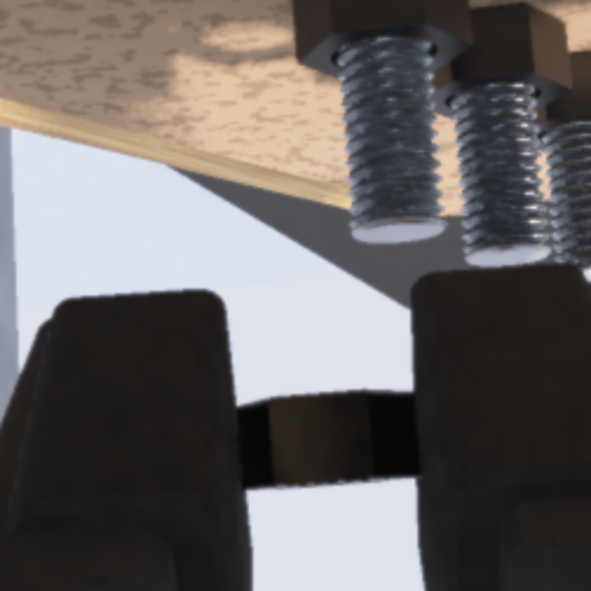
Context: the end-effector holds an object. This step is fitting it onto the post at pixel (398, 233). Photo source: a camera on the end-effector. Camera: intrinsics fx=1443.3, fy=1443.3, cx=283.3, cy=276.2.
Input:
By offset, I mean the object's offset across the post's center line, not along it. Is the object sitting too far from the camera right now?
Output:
No
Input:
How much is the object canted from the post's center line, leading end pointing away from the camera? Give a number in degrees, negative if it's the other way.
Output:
-1
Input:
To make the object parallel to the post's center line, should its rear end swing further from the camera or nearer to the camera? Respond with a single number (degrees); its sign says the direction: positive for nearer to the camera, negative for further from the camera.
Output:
1
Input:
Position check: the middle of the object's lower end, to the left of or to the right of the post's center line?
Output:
Left
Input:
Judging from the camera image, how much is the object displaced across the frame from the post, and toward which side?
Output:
5.2 mm toward the left
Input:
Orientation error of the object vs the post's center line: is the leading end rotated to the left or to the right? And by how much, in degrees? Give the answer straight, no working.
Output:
0 degrees
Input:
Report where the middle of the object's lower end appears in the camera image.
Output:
(324, 398)
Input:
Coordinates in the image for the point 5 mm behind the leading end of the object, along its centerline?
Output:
(331, 482)
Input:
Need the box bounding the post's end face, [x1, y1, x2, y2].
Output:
[351, 223, 445, 243]
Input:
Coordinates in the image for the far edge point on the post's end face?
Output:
(398, 242)
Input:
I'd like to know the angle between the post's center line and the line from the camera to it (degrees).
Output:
78
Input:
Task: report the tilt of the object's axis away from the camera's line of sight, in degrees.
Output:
85
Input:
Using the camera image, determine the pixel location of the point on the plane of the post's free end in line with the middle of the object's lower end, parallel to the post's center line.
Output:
(313, 236)
